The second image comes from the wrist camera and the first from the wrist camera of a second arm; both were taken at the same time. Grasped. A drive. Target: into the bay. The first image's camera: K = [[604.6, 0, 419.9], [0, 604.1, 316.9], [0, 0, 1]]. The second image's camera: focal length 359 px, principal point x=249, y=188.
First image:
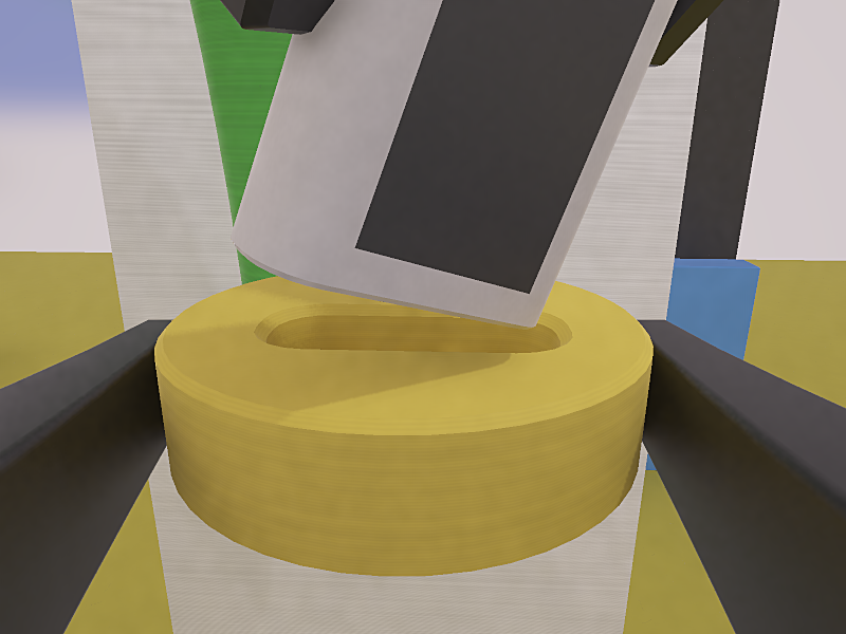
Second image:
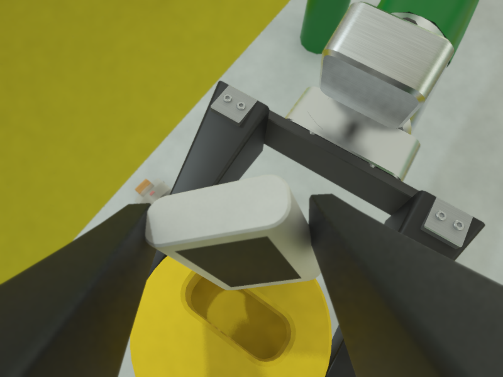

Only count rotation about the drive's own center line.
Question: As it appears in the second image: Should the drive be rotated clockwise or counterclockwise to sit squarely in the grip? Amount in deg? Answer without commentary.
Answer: 1 degree counterclockwise
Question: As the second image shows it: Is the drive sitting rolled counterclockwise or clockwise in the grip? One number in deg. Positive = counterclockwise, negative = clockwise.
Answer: -1
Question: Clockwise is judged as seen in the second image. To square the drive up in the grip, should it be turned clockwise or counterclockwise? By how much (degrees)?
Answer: 1 degree counterclockwise
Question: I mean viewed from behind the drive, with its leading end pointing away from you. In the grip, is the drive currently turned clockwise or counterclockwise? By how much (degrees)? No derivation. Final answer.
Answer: 1 degree clockwise
